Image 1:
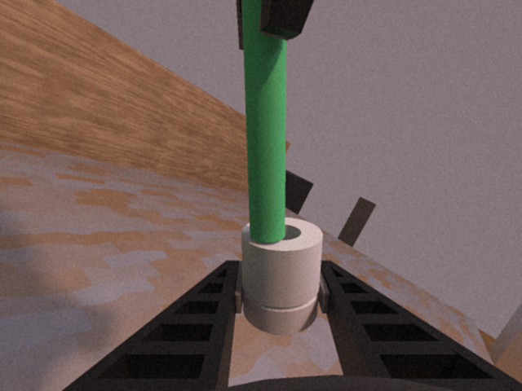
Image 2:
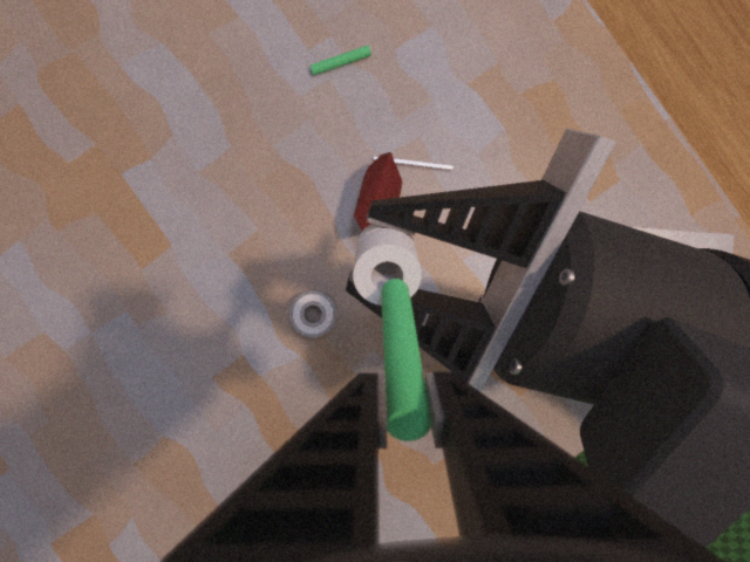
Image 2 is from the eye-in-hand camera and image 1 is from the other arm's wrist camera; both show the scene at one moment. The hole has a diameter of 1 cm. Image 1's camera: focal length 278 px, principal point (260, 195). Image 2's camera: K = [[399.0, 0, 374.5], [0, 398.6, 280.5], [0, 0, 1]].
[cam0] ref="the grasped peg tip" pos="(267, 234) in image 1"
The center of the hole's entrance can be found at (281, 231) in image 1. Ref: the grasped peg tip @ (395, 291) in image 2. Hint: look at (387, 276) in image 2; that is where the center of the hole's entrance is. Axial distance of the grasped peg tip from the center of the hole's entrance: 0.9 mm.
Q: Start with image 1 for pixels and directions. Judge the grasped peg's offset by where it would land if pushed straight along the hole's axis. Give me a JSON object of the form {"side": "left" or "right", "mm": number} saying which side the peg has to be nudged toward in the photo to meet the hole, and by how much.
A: {"side": "right", "mm": 4}

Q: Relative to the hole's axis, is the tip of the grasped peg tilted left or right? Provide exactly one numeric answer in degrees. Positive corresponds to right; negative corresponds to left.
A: +1

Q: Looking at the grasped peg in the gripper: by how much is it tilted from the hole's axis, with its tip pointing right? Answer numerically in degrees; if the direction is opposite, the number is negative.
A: +1

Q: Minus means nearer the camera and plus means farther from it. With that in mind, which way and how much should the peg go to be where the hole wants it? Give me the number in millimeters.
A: +4 mm
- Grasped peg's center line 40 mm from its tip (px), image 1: (264, 52)
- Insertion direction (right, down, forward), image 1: [0.00, 0.96, 0.28]
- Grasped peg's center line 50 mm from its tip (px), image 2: (407, 414)
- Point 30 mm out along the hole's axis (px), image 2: (390, 331)
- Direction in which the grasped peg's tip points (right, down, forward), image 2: [-0.01, -0.46, 0.89]
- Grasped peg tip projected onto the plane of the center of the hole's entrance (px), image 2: (395, 289)
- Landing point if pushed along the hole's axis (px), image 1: (267, 237)

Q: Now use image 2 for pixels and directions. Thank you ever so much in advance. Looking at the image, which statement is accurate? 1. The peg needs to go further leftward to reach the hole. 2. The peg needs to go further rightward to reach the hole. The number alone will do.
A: 1

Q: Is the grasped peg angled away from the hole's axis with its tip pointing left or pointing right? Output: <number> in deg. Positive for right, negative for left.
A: 0
